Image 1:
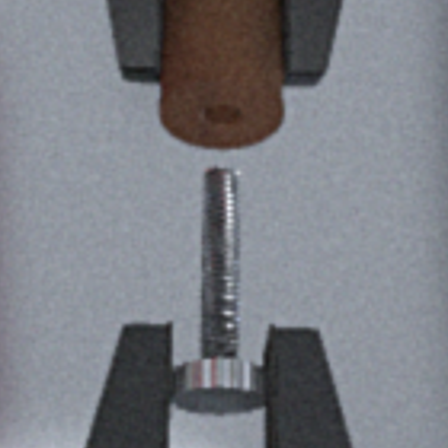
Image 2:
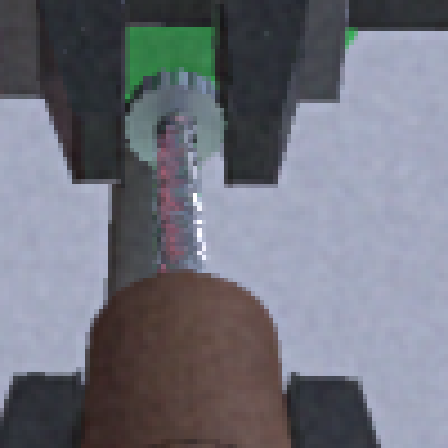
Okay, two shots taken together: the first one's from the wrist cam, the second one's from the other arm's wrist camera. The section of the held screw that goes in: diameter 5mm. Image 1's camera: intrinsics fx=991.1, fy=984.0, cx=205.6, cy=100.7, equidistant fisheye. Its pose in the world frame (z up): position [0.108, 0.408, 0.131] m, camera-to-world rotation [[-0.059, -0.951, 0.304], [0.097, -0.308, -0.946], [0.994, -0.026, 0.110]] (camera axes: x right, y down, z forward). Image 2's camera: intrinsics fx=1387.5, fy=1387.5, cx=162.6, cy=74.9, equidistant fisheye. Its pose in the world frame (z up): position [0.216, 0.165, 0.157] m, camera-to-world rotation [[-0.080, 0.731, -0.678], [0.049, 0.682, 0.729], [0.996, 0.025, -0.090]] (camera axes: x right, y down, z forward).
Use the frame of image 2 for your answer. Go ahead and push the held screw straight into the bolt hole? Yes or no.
Yes. It's lined up and straight, so slide it straight in.

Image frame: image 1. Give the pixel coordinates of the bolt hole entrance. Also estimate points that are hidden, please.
(221, 116)

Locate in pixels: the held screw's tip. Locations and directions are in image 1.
(221, 173)

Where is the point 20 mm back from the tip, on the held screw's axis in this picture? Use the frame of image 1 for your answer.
(219, 307)

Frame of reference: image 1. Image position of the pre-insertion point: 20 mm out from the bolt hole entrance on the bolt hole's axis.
(220, 241)

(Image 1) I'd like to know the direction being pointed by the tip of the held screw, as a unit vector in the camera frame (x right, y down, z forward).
[0.02, -0.82, 0.58]

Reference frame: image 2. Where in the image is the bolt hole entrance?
(182, 347)

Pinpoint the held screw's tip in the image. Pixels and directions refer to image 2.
(180, 284)

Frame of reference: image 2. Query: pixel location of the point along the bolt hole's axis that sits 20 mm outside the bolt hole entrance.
(178, 222)

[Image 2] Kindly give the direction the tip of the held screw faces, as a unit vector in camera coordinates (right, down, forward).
[0.01, 0.50, -0.87]

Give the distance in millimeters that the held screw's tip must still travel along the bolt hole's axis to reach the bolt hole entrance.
10 mm

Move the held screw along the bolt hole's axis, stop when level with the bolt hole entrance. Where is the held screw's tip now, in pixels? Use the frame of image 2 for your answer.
(182, 347)

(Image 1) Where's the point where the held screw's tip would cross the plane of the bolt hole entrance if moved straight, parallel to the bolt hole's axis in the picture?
(221, 116)
